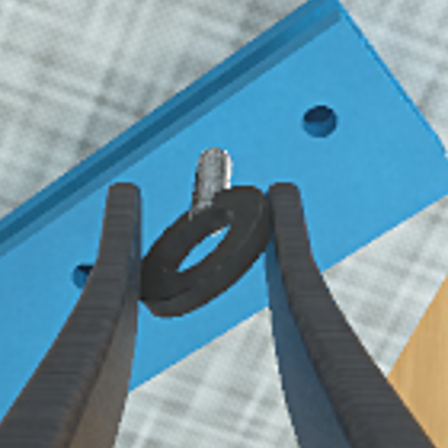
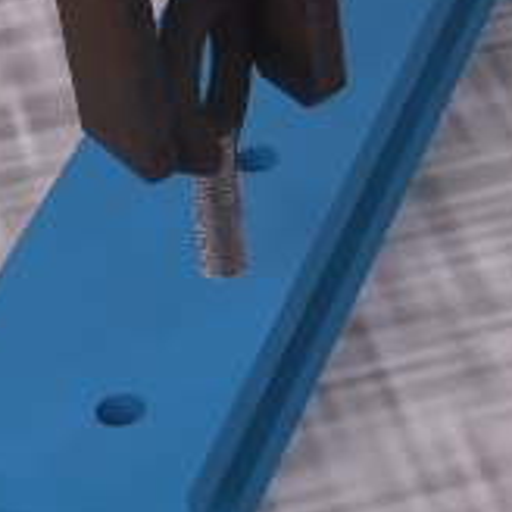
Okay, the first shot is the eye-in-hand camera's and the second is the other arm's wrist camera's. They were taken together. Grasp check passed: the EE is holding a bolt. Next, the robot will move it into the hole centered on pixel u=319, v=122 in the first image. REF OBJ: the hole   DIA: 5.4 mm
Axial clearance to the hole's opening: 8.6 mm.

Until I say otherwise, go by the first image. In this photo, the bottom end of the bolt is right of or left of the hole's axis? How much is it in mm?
left, 16.0 mm

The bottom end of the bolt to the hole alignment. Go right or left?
right

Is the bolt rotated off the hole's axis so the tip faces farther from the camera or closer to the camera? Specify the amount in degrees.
closer, 1°

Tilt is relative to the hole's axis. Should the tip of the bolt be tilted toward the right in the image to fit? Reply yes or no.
no

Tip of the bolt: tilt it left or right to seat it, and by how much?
Left by 5°
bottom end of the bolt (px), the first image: (215,162)
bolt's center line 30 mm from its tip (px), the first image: (198,283)
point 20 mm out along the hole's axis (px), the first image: (336,184)
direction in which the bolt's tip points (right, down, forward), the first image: [0.08, -0.47, 0.88]
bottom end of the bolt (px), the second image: (223,268)
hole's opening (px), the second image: (120,409)
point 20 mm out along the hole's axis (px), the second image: (88,251)
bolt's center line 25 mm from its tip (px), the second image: (203,45)
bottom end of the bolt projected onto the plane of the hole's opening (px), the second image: (233,334)
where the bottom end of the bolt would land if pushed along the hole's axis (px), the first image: (213,136)

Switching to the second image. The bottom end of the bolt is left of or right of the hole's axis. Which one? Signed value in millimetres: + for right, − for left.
+13.1

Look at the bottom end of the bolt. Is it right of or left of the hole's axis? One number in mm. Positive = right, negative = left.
+13.1
